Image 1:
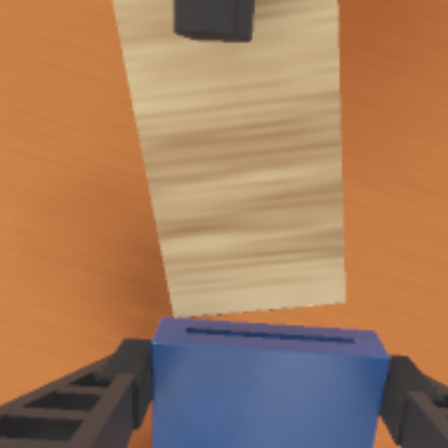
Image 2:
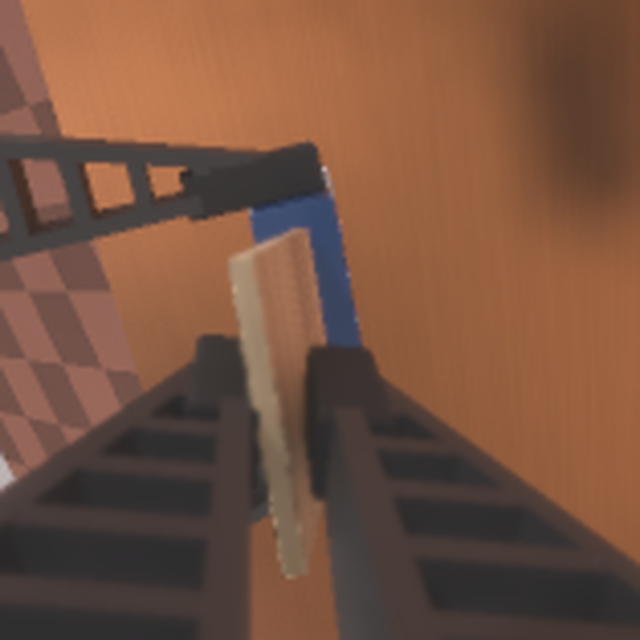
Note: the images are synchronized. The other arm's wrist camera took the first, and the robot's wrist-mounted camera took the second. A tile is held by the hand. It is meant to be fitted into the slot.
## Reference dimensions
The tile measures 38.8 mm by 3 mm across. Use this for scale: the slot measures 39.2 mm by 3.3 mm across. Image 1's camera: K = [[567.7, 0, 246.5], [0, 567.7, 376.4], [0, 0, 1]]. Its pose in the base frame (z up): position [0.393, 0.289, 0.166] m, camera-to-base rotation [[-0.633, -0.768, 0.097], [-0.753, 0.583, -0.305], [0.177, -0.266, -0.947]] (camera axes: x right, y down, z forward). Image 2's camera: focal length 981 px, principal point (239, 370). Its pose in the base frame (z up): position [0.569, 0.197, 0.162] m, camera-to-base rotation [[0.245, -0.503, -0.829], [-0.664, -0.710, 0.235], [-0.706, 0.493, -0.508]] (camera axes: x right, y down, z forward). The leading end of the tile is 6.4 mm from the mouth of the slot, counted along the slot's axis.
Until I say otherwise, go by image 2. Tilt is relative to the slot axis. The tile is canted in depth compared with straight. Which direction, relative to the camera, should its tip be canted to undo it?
Toward the camera
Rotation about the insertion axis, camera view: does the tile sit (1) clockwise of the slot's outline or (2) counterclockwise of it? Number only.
1
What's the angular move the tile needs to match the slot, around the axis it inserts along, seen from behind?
1.8 degrees counterclockwise
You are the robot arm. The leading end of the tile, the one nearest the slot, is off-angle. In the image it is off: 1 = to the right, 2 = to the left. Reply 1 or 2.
1
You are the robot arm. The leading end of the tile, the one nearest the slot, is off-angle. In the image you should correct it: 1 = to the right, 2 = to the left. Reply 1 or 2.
2
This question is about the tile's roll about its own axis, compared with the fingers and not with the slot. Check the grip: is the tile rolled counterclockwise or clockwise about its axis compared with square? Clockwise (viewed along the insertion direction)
Counterclockwise
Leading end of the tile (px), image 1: (259, 308)
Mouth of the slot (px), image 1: (270, 335)
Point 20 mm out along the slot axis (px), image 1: (278, 249)
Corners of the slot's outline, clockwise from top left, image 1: (186, 327), (352, 338), (355, 343), (185, 332)
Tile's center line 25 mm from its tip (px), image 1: (246, 196)
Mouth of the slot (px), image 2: (317, 331)
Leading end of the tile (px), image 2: (316, 326)
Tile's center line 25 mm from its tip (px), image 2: (305, 346)
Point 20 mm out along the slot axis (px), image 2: (323, 363)
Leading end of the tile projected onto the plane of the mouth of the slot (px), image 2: (314, 317)
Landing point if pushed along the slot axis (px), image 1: (256, 334)
